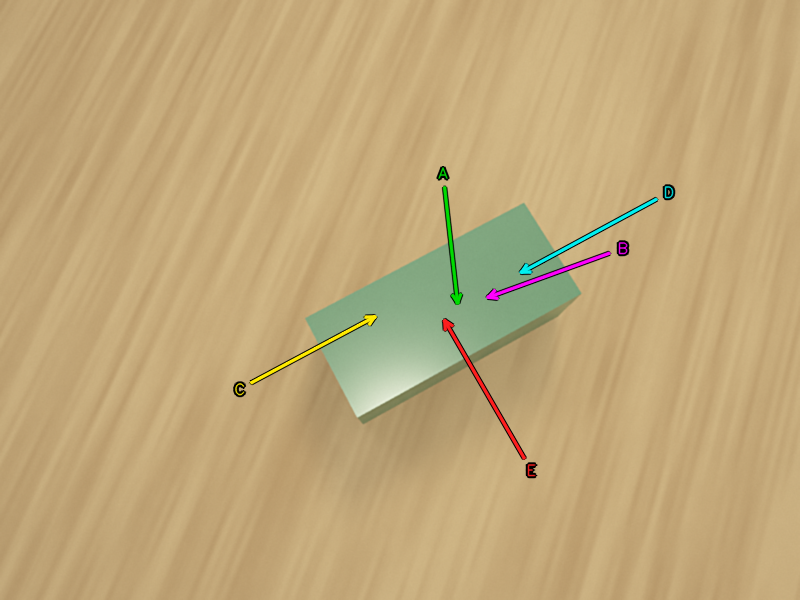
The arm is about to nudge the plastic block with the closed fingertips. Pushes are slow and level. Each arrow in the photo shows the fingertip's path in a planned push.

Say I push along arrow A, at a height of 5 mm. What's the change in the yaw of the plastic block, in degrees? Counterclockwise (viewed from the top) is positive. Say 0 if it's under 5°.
-21

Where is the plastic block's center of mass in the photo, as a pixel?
(440, 317)
